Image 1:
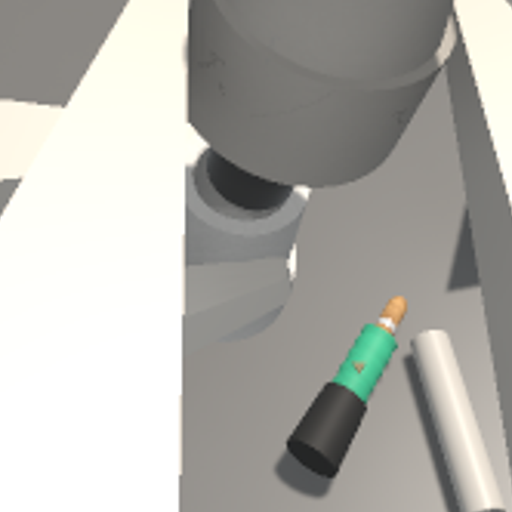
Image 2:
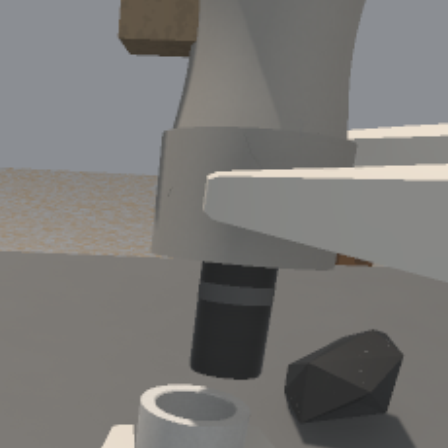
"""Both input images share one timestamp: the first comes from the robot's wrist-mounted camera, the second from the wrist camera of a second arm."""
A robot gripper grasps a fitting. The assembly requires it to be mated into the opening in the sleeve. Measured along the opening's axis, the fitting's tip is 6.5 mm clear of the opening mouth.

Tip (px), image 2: (224, 371)
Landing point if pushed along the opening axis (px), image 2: (218, 406)
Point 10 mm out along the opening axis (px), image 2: (203, 349)
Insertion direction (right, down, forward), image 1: [-0.10, 0.70, 0.70]
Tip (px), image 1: (249, 173)
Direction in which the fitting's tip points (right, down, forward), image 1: [-0.22, 0.69, 0.69]
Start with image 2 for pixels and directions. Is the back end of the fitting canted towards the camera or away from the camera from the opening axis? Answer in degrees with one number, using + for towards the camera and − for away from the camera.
-7
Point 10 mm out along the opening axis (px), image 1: (252, 133)
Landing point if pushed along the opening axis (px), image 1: (242, 201)
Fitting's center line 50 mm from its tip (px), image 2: (272, 36)
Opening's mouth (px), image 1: (242, 176)
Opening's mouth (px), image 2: (195, 404)
